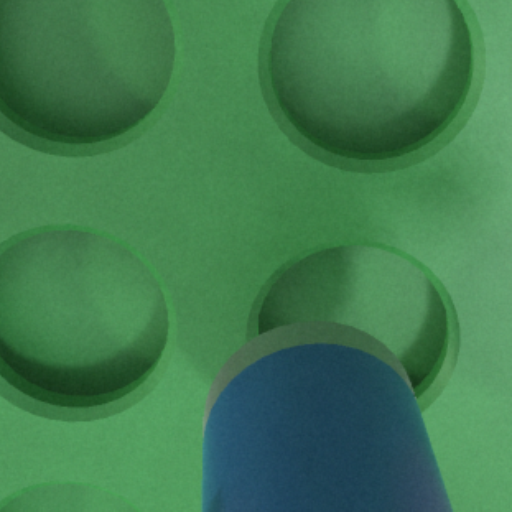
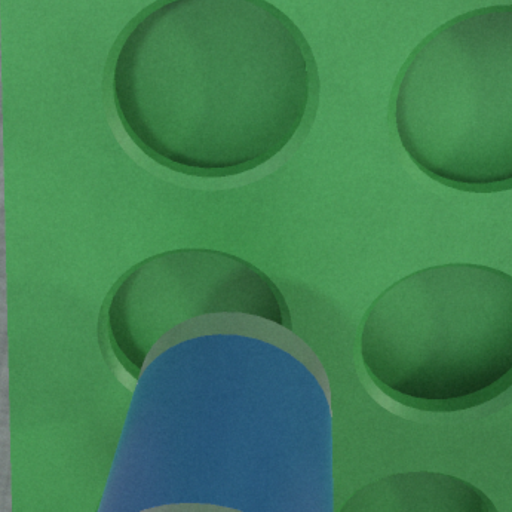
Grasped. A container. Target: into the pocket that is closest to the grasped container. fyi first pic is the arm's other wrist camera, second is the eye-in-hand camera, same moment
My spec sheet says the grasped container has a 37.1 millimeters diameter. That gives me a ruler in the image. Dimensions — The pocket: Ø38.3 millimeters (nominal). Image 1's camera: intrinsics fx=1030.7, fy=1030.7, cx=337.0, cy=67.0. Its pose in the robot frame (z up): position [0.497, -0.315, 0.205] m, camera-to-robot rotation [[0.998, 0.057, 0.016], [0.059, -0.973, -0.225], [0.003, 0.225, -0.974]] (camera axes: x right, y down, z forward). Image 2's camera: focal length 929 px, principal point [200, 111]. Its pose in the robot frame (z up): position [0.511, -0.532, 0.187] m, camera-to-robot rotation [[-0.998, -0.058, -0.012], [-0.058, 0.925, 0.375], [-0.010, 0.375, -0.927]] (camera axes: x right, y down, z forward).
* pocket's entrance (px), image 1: [353, 340]
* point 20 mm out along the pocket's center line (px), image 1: [355, 394]
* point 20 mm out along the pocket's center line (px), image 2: [192, 393]
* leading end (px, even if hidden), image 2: [234, 389]
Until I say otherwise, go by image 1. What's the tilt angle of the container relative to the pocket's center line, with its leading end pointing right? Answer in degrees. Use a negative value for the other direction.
-6
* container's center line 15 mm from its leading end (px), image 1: [317, 462]
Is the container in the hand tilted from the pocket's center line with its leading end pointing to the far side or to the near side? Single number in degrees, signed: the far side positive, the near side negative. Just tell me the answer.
-2
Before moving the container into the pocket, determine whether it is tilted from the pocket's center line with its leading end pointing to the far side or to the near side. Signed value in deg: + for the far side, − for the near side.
-2
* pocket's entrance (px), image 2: [194, 333]
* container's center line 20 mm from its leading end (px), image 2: [224, 460]
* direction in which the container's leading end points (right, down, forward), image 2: [0.12, -0.34, 0.93]
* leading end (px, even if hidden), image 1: [309, 409]
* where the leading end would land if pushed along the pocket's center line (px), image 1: [311, 350]
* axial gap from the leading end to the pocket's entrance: 21.3 mm
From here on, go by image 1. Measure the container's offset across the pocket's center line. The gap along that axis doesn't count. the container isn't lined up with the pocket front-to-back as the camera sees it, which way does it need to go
forward, toward the camera
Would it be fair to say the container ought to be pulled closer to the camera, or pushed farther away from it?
pulled
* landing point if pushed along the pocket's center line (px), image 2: [232, 325]
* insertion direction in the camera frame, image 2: [0.01, -0.38, 0.93]
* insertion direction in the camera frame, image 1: [0.00, -0.23, 0.97]
